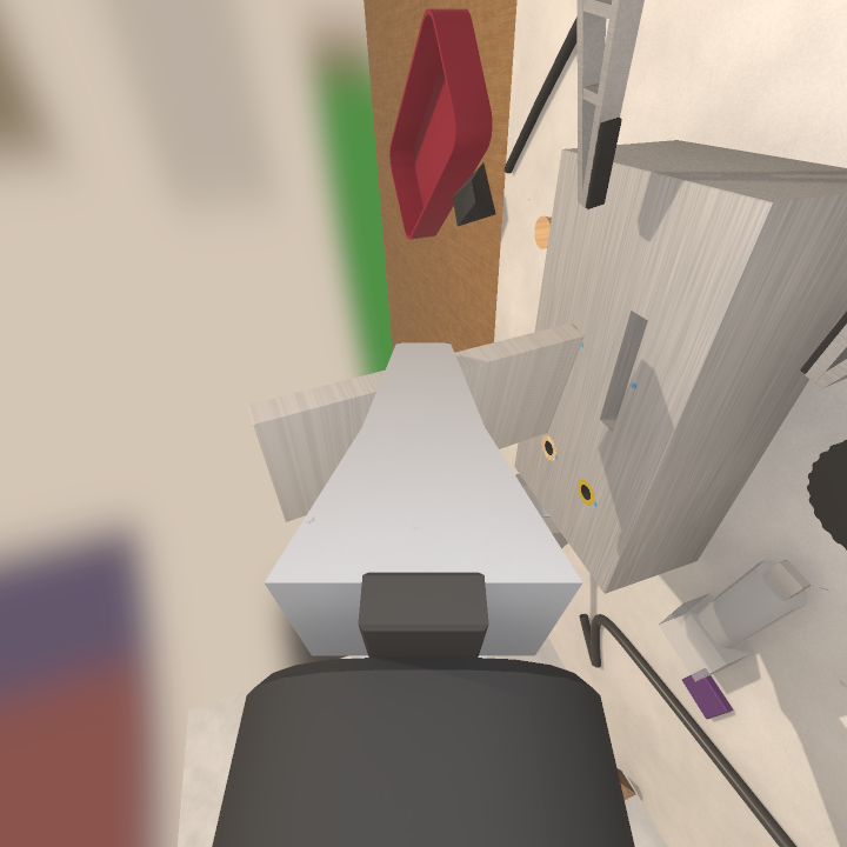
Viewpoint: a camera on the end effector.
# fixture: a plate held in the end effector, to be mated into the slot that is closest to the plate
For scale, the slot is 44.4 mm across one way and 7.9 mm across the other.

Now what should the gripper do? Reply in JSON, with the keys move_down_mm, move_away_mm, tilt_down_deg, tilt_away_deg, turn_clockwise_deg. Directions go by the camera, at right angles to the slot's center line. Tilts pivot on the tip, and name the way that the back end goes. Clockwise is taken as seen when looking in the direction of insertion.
{"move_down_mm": 2.2, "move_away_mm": -3.3, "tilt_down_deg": -4, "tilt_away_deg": 5, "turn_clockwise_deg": -9}
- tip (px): (558, 382)
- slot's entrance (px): (621, 375)
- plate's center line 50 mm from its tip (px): (424, 423)
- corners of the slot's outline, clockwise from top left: (631, 310), (648, 320), (612, 431), (599, 419)
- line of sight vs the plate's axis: 54.1°
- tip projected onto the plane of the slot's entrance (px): (613, 370)
